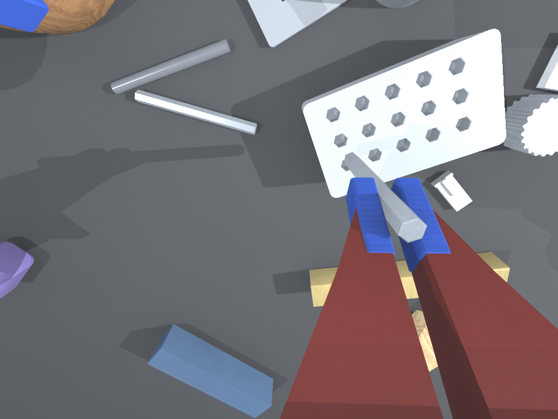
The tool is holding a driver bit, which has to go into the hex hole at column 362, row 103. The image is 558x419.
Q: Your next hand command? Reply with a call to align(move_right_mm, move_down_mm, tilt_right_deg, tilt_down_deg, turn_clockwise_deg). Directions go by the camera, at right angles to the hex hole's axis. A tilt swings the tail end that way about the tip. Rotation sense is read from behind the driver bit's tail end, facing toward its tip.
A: align(5.4, -24.4, -1, 0, 2)
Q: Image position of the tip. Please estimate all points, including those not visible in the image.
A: x=350, y=158
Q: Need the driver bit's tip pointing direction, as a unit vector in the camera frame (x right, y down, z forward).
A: [0.04, -0.41, 0.91]
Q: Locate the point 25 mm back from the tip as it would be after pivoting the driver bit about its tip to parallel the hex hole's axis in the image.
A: x=362, y=174
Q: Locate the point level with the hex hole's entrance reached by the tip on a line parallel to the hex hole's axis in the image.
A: x=346, y=152
